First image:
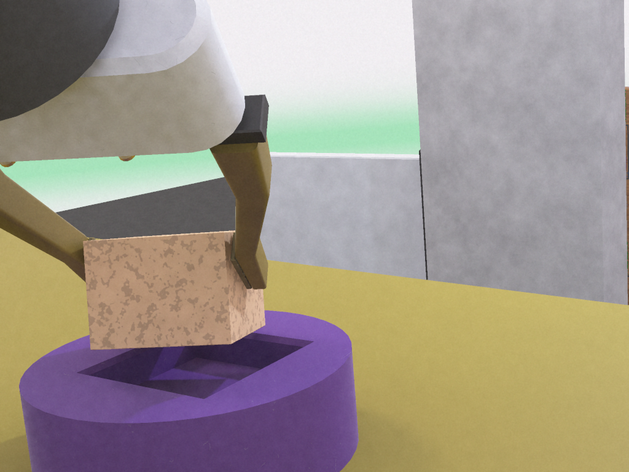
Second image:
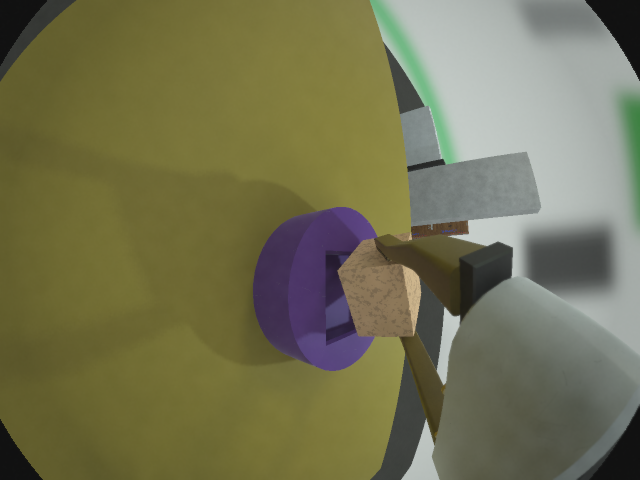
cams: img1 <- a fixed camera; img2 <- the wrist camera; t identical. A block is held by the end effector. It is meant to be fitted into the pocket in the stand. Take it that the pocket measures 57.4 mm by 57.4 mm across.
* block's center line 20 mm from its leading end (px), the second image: [388, 283]
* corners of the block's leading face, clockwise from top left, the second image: [362, 240], [377, 295], [357, 336], [337, 270]

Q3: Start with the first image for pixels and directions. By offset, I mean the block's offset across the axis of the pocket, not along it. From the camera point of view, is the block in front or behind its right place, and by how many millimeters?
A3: Behind, 4.6 mm
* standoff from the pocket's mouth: 6.7 mm
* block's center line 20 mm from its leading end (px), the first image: [179, 282]
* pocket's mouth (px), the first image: [197, 356]

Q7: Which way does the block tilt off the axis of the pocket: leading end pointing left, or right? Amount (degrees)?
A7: left, 3°
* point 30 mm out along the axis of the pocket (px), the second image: [390, 296]

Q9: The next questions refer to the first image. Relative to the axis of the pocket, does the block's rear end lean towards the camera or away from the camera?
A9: away

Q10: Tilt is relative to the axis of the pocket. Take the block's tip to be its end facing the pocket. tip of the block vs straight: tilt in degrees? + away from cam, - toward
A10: -10°
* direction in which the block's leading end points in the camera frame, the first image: [0.06, 1.00, 0.02]
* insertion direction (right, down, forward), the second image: [-0.74, 0.07, 0.67]

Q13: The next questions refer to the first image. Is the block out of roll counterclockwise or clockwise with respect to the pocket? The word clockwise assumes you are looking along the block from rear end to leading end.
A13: counterclockwise
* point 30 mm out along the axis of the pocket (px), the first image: [188, 277]
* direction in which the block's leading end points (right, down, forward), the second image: [-0.83, 0.15, 0.54]

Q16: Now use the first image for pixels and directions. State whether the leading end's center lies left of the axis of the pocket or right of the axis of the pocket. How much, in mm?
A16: left, 4.4 mm

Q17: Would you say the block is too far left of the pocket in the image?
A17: Yes
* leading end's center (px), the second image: [361, 285]
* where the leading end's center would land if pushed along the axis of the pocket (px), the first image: [185, 354]
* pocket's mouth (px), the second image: [352, 294]
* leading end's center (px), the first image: [183, 337]
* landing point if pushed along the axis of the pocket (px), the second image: [353, 285]

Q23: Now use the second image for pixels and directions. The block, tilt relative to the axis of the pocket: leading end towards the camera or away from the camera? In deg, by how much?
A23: towards, 8°

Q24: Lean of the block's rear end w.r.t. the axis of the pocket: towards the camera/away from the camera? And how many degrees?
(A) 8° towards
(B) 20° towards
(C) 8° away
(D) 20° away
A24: C
